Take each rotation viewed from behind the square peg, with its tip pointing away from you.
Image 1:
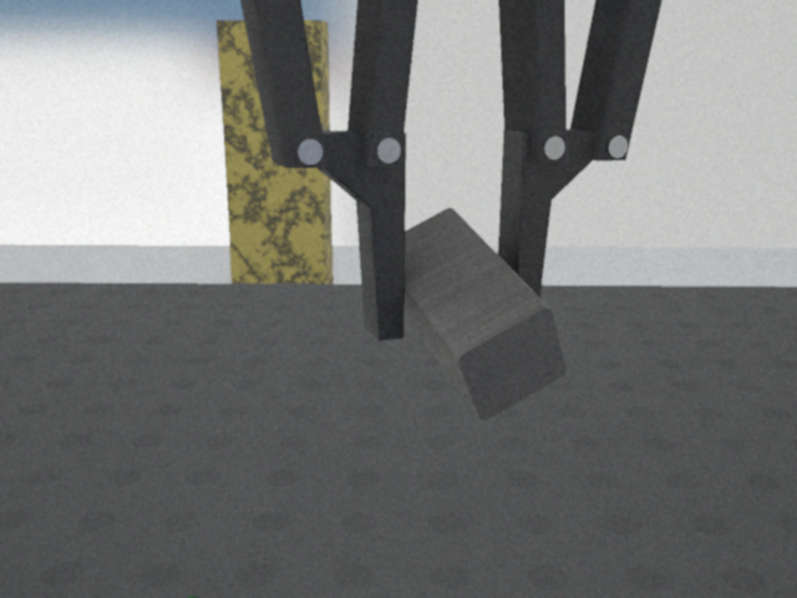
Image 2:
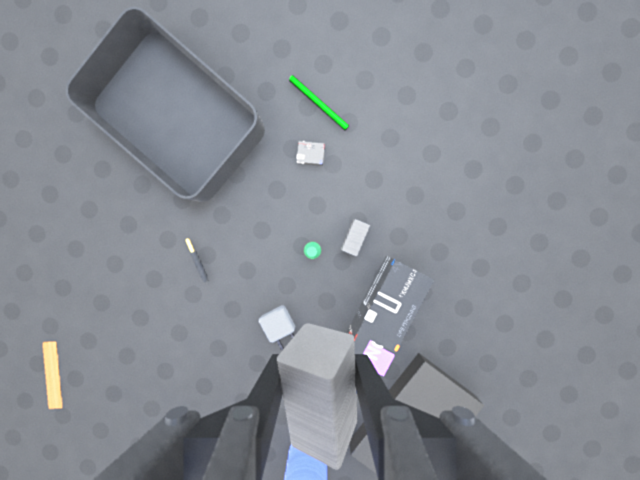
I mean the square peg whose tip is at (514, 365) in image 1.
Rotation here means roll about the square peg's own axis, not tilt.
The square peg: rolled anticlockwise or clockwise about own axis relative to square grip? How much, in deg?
clockwise, 27 degrees
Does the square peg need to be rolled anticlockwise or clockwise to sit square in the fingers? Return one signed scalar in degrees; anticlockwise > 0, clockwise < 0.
27
